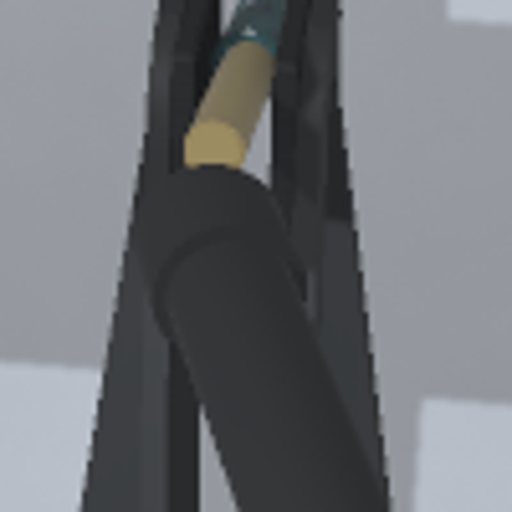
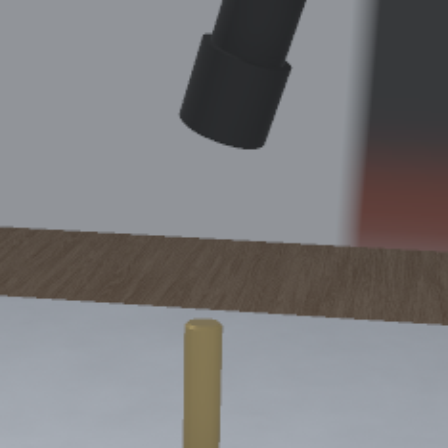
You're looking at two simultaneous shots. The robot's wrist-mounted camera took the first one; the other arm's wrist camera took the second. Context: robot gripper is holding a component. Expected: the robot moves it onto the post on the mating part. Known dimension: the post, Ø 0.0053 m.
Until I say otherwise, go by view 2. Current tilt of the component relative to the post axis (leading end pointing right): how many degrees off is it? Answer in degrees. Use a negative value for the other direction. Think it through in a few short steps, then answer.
Leading end at (221, 130)
10 mm back along its center line: (247, 52)
If it were straight, that would be at (223, 46)
The difference has a component of 23.4 px right
At about 8.06 px/mm, that's 23.4 / 8.06 = 2.9 mm
Its back end leans asin(2.9 / 10) = 17° that way, so its leading end points left
So: -17
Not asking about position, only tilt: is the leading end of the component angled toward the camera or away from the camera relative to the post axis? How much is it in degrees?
12° away
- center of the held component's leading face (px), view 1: (205, 230)
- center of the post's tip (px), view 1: (213, 153)
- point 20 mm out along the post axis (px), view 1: (188, 214)
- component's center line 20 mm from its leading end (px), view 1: (257, 363)
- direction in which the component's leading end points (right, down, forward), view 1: [-0.24, -0.58, 0.78]
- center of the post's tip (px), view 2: (203, 322)
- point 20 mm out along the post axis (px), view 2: (206, 172)
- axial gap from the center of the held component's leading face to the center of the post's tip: 25.2 mm
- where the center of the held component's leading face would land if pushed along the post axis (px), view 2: (217, 322)
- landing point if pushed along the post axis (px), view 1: (235, 152)
